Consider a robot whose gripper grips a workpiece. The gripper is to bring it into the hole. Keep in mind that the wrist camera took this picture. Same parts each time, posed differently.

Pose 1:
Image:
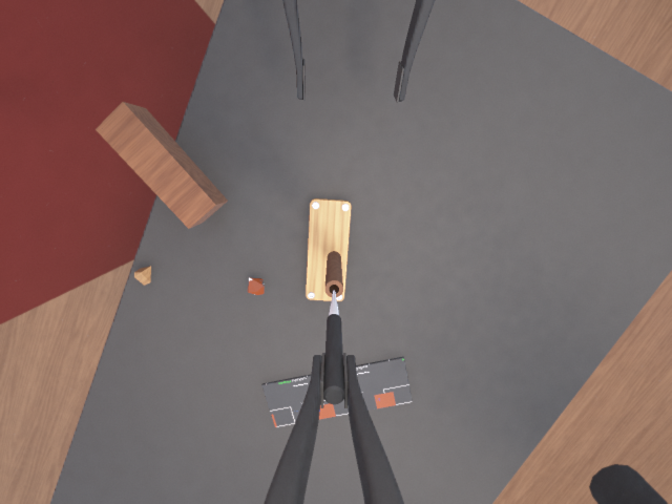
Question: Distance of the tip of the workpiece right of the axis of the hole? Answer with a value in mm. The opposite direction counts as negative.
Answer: 0.0
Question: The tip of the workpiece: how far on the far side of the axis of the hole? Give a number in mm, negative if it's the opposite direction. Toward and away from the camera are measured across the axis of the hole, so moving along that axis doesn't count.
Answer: 0.0
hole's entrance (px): (334, 289)
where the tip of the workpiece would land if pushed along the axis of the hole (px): (334, 289)

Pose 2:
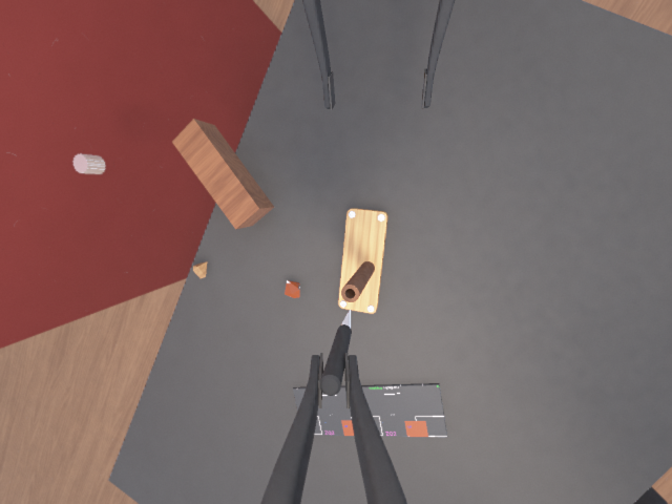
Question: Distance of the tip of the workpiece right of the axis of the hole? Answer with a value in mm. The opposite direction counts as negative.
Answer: 0.5
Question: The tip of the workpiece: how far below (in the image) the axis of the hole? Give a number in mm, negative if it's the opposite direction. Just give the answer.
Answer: 12.4
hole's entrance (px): (350, 293)
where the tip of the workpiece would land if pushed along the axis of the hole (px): (350, 309)

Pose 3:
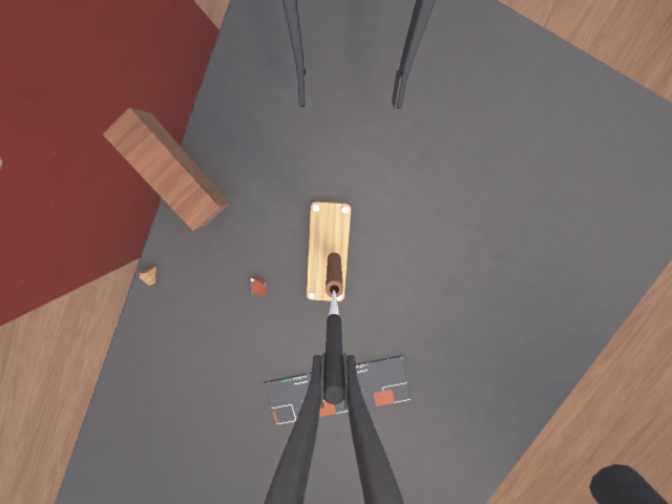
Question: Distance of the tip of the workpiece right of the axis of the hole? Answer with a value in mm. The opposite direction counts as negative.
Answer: -0.1
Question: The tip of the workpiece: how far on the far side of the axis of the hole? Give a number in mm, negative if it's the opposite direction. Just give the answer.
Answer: -3.4
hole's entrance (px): (334, 289)
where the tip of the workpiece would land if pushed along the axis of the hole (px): (334, 285)

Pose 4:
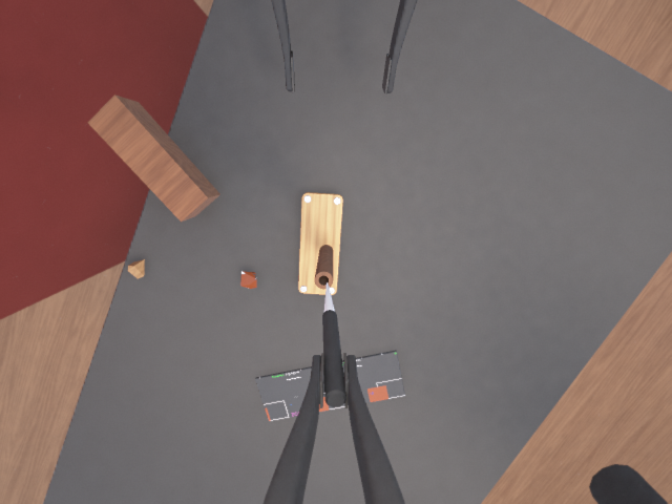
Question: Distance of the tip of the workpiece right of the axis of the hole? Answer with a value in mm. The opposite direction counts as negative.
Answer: 2.8
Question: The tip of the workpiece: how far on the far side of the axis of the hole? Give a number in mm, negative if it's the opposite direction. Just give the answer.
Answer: -0.4
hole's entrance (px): (323, 280)
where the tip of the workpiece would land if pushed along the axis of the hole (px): (327, 280)

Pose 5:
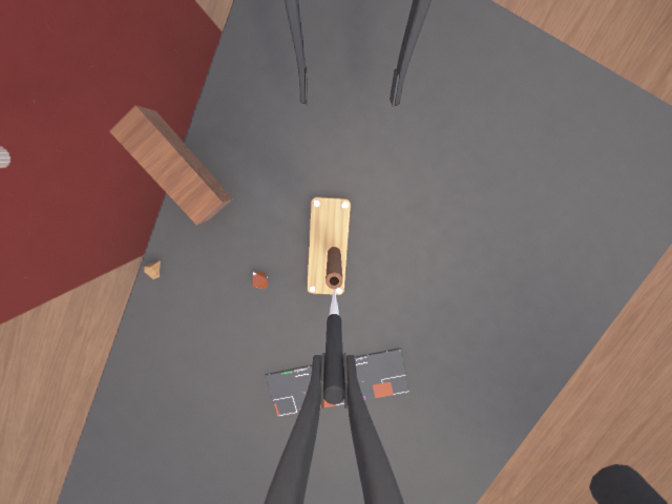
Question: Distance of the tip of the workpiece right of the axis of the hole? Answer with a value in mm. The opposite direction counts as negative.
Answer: 0.0
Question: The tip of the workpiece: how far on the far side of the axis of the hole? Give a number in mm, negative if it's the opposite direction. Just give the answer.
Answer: 0.0
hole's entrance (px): (334, 281)
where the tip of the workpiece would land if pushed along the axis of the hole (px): (334, 281)

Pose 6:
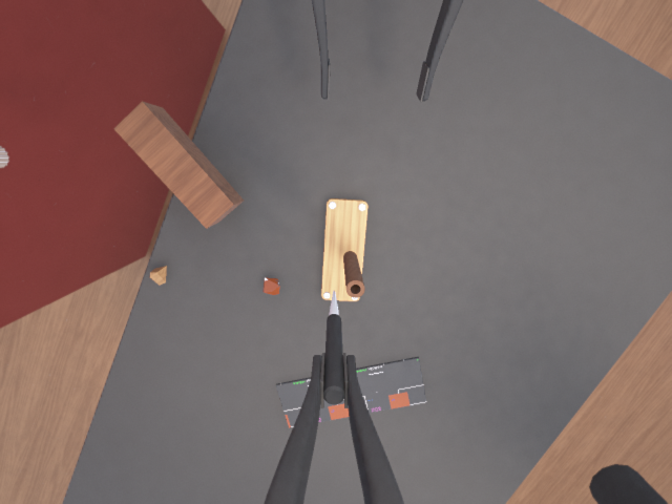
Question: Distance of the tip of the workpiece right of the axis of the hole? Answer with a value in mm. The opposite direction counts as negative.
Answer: -15.9
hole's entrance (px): (355, 289)
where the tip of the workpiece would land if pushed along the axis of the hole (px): (334, 289)

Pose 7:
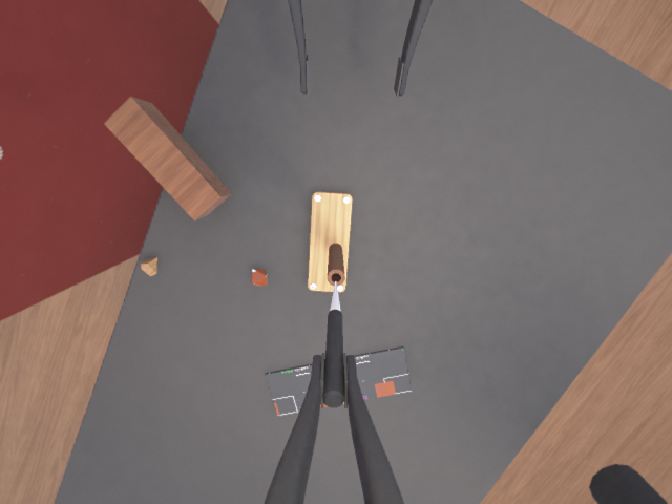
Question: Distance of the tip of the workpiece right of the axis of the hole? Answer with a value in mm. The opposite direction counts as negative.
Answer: -0.2
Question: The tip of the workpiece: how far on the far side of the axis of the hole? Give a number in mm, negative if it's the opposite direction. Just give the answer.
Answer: -1.6
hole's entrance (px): (336, 277)
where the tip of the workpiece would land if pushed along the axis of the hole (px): (335, 276)

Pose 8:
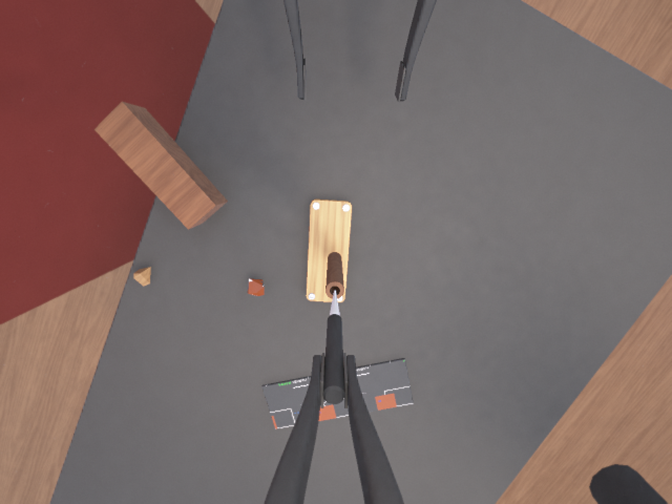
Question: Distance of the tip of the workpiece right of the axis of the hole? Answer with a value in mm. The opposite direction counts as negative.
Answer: 0.0
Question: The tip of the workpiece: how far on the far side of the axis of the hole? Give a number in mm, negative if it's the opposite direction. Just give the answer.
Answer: 0.0
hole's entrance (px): (334, 290)
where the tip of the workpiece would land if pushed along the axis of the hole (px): (334, 290)
